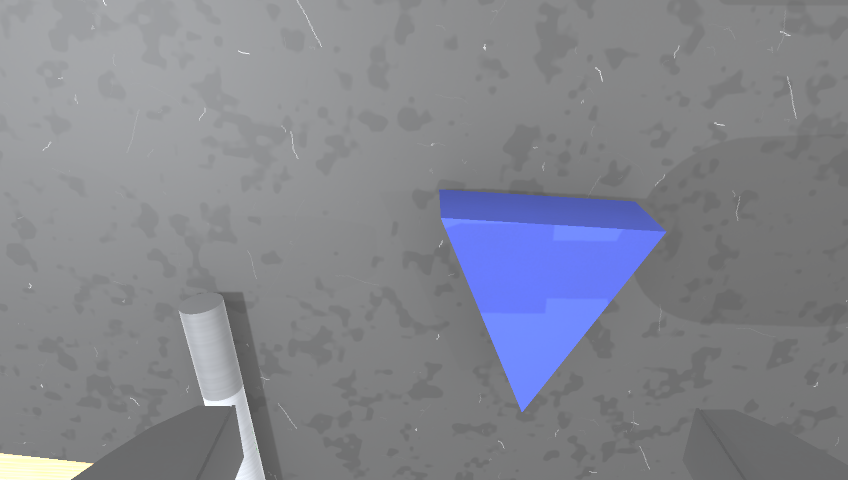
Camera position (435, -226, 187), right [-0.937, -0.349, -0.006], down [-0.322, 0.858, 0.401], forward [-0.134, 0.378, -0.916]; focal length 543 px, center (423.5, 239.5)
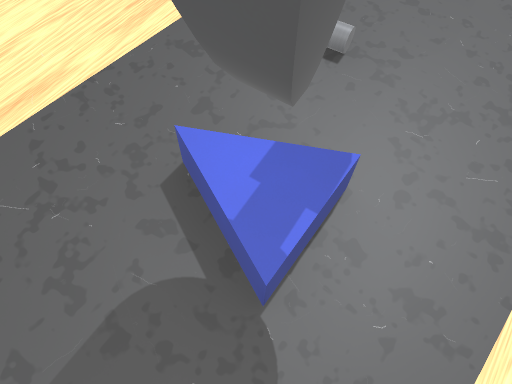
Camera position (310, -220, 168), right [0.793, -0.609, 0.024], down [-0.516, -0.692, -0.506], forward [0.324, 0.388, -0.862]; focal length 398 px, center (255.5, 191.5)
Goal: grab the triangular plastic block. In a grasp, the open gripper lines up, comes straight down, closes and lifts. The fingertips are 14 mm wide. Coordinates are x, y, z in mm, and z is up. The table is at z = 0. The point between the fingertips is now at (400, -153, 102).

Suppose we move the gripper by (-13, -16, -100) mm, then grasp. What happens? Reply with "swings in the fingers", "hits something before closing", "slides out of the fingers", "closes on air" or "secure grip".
hits something before closing
